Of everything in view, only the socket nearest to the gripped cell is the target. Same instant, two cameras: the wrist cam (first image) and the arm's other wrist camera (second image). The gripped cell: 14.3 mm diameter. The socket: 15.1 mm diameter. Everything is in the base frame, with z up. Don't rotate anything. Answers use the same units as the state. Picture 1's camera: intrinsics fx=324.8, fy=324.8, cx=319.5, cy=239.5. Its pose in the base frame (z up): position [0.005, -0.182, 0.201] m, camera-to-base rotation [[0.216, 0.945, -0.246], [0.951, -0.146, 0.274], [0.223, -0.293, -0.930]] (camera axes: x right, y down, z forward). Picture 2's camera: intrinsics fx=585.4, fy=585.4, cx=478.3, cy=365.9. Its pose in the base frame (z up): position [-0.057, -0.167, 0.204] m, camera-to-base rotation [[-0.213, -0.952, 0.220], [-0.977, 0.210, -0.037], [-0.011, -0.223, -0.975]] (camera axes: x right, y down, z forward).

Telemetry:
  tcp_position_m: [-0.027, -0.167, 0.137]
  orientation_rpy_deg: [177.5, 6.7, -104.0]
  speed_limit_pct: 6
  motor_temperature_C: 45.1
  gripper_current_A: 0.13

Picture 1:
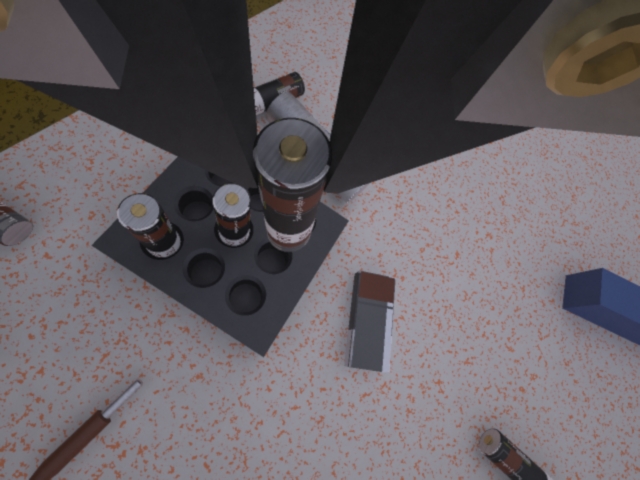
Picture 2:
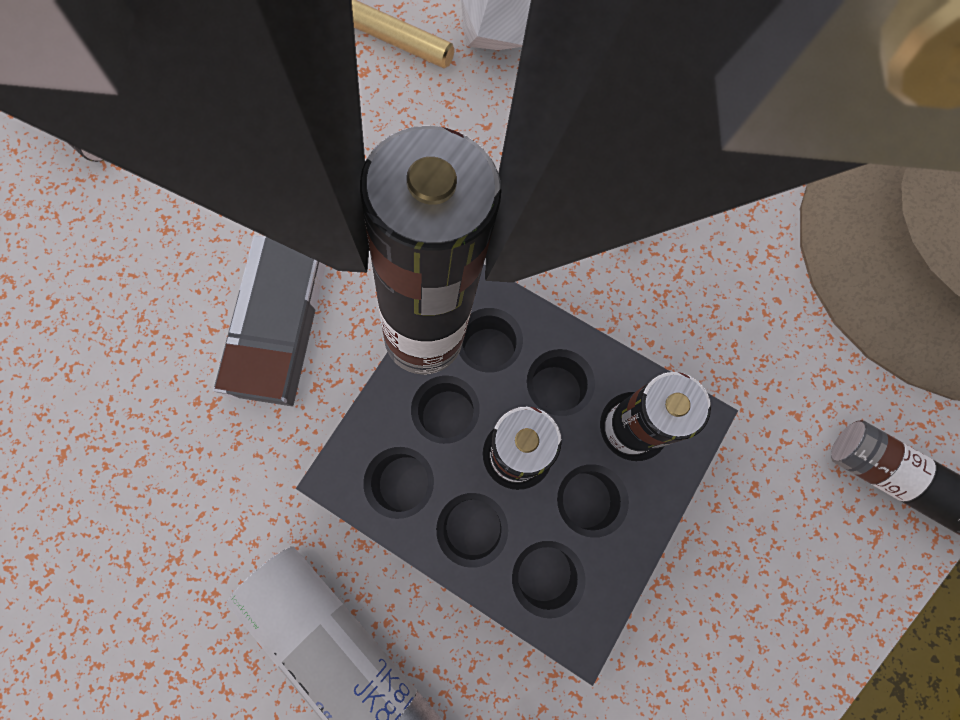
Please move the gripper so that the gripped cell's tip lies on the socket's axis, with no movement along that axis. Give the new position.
[-0.032, -0.166, 0.137]
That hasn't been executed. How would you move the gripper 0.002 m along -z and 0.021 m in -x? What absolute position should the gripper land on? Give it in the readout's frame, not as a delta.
[-0.048, -0.167, 0.135]
